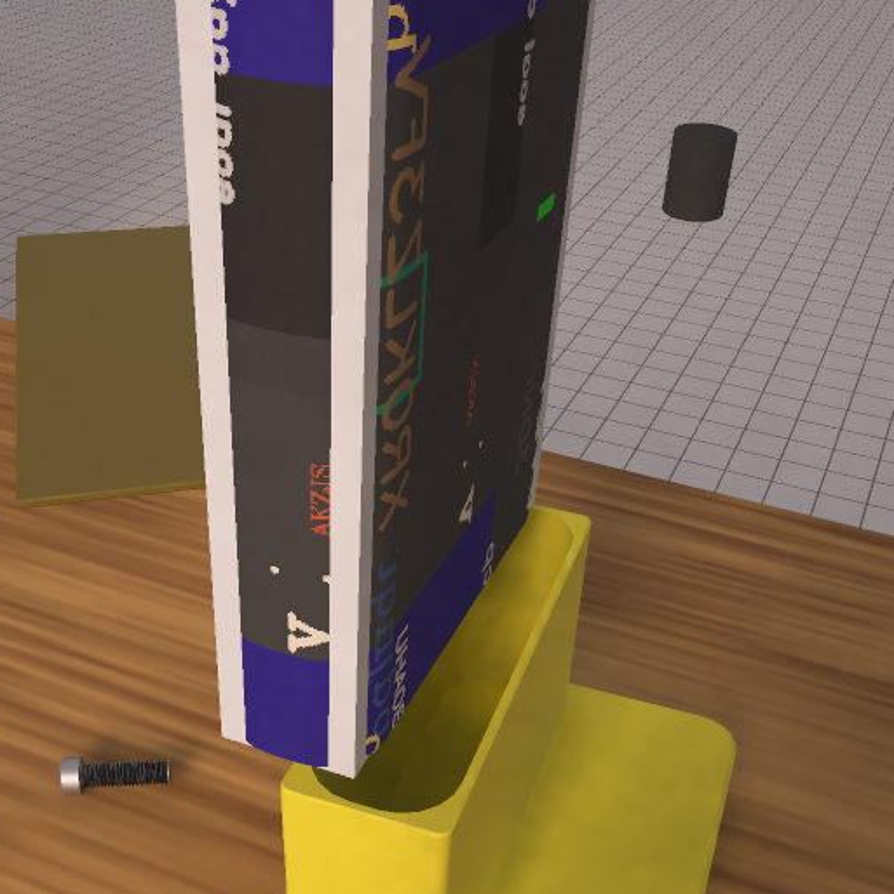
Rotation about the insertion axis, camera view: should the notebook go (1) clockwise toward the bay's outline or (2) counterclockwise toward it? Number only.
2
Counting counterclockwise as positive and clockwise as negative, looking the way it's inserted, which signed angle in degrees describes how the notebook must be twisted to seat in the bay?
2°
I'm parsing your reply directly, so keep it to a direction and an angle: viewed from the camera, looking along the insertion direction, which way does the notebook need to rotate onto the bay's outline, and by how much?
counterclockwise 2°
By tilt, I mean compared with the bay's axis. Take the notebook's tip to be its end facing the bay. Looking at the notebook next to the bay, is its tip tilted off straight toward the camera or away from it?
Its tip is tilted off toward the camera.
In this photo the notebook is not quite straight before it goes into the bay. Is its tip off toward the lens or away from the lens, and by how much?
Toward the lens, 2°
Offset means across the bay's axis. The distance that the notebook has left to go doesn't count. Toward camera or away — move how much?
2 mm away from the camera.
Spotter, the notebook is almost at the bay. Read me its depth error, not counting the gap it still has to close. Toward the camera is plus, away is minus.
+2 mm
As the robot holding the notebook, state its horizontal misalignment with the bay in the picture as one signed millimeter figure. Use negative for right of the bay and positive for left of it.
+9 mm
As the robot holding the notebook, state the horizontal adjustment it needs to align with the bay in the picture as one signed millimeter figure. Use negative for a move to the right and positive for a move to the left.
-9 mm
